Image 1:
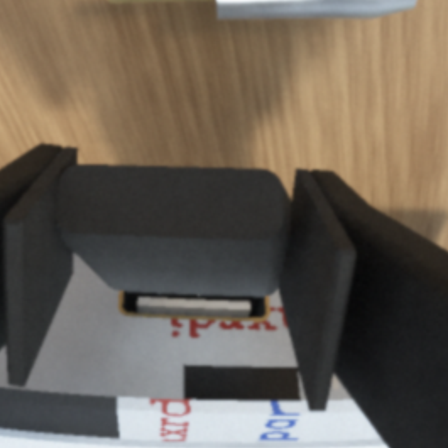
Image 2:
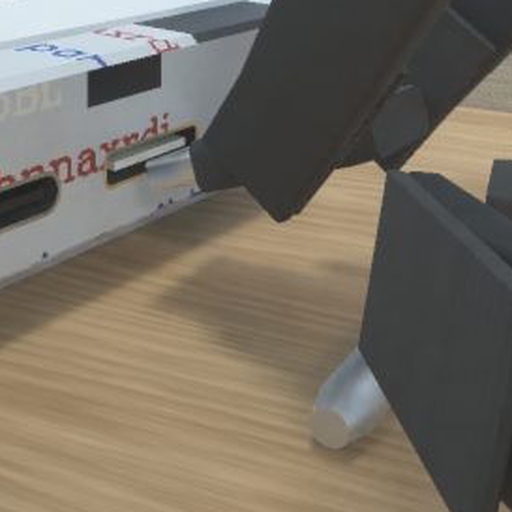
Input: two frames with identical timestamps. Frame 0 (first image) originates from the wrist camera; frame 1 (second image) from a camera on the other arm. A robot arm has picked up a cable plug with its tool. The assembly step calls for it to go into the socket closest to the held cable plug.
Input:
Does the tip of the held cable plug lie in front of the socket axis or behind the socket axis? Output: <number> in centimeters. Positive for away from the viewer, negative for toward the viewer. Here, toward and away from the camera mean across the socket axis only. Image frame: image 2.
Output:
0.0

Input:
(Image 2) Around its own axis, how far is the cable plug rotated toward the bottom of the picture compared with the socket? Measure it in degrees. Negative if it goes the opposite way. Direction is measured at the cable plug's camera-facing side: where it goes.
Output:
-3

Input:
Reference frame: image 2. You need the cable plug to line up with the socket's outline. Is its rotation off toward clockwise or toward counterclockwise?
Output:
It's off toward clockwise.
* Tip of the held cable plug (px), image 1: (197, 279)
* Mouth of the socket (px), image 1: (194, 301)
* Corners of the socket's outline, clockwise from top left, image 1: (123, 284), (264, 290), (266, 318), (121, 312)
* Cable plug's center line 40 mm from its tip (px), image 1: (173, 217)
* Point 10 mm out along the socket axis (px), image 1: (198, 275)
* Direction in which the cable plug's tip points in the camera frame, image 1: [0.01, 0.41, 0.91]
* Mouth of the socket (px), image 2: (153, 154)
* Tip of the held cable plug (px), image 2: (185, 163)
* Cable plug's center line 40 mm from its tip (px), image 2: (364, 126)
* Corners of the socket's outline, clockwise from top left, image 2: (106, 155), (196, 124), (195, 153), (106, 187)
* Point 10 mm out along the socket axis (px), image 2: (190, 164)
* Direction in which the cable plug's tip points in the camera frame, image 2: [-0.81, 0.20, 0.55]
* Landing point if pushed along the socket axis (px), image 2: (153, 154)
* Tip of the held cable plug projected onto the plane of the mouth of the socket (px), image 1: (194, 301)
